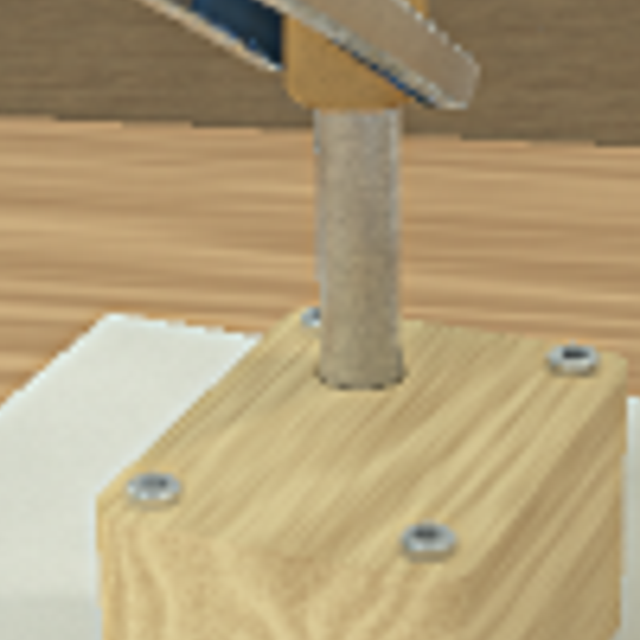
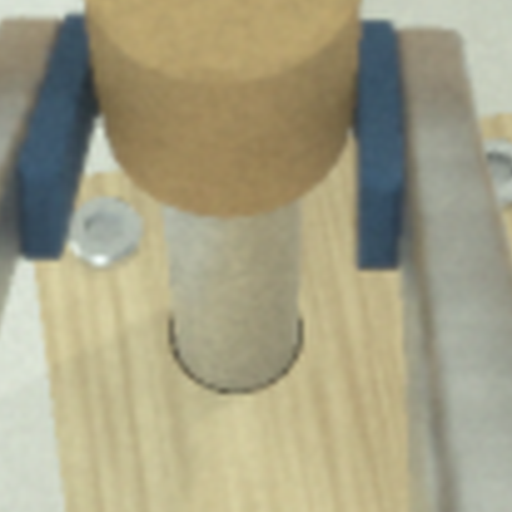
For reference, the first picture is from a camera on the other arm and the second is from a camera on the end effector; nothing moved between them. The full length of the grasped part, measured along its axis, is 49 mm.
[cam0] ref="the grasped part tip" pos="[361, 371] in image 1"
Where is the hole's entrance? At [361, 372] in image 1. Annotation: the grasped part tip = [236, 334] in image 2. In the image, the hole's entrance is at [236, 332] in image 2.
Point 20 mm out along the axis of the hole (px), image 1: [359, 201]
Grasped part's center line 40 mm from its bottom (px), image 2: [225, 43]
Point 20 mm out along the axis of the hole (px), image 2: [231, 205]
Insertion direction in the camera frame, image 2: [0.02, 0.46, 0.89]
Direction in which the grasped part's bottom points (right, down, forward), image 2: [0.02, 0.46, 0.89]
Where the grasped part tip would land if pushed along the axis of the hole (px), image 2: [236, 335]
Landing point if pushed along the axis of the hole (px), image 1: [361, 373]
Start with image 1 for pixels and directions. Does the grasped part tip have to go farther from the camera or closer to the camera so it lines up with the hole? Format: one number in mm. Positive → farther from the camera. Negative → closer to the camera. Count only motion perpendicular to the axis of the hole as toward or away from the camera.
0
